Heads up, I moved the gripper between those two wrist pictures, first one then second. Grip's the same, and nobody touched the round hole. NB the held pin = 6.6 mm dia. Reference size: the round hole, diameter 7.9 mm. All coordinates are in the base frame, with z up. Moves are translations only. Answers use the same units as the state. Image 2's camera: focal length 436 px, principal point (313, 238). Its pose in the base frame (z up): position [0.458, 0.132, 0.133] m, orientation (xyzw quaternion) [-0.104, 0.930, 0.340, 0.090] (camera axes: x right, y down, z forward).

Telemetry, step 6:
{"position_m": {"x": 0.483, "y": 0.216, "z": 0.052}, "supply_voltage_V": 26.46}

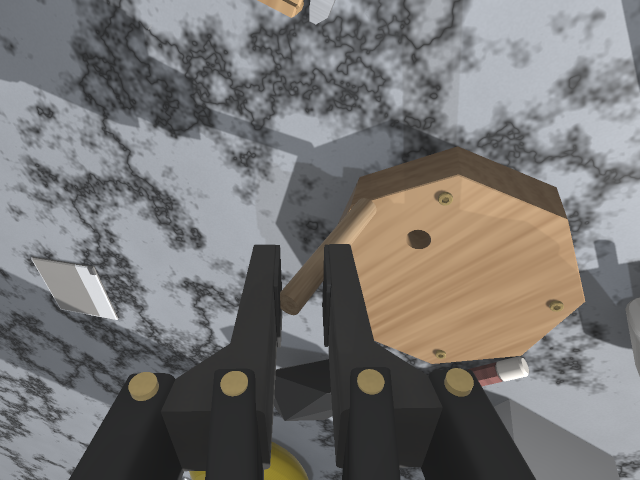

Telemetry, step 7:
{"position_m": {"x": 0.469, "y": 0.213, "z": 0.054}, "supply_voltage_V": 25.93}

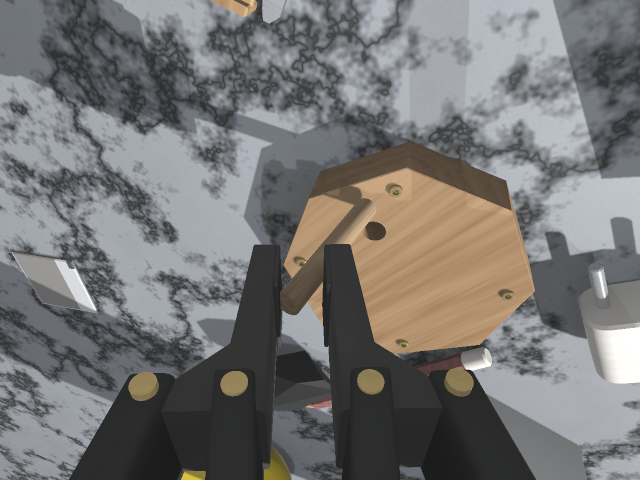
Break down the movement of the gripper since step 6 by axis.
{"x": -0.014, "y": -0.003, "z": 0.002}

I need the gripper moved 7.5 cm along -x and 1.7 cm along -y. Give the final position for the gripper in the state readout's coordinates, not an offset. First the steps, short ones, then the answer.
Now at {"x": 0.469, "y": 0.213, "z": 0.054}
Move by {"x": -0.075, "y": -0.017, "z": 0.000}
x: 0.469 - 0.075 = 0.394
y: 0.213 - 0.017 = 0.196
z: 0.054 + 0.000 = 0.054
Answer: {"x": 0.394, "y": 0.196, "z": 0.054}
